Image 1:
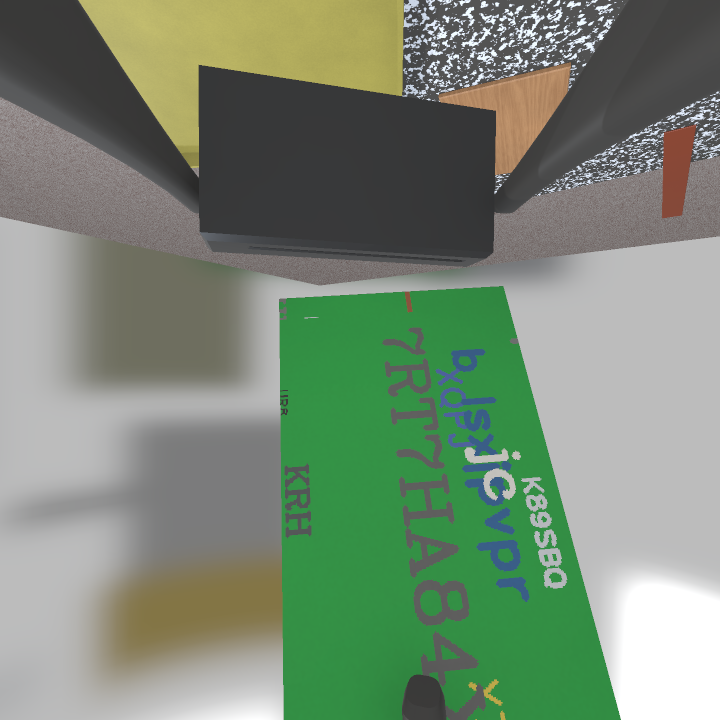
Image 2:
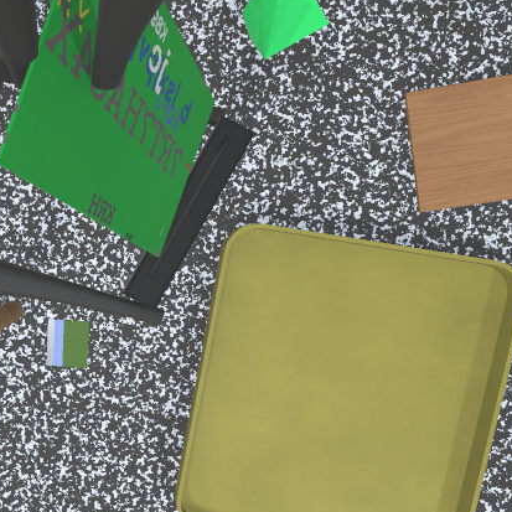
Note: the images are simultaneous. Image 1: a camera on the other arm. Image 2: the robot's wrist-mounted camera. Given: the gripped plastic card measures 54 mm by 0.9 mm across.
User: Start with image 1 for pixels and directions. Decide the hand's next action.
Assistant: Swing the gripped plastic card's rear end 6 deg to the left and 25 deg further from the camera, pivoting on its tip. Roll it 10 deg clockwise, as seen from its rear end. Move the gripped plastic card 7.4 mm to the left and 3.7 mm further from the camera. Then slide it straight in.
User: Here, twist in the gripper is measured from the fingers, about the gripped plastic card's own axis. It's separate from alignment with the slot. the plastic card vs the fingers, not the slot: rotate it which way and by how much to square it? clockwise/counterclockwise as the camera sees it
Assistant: counterclockwise, 23°
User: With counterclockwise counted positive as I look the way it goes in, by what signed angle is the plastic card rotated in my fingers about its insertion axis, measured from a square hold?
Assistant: -23°
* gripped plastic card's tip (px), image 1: (392, 292)
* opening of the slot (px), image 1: (362, 254)
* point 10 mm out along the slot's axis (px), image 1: (362, 295)
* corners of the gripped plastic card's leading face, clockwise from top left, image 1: (285, 297), (497, 285), (496, 287), (285, 299)
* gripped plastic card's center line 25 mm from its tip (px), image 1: (406, 390)
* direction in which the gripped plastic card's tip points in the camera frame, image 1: [-0.08, -0.92, 0.39]
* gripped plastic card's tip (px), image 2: (186, 179)
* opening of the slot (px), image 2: (188, 207)
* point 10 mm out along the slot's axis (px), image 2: (192, 204)
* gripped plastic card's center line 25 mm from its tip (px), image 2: (160, 150)
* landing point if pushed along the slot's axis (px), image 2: (183, 183)
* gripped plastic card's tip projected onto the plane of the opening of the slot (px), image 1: (393, 250)
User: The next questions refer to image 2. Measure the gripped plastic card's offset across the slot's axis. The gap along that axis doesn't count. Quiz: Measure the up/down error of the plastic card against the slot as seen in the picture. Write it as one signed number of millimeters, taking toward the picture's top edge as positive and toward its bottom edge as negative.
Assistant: +8.1 mm
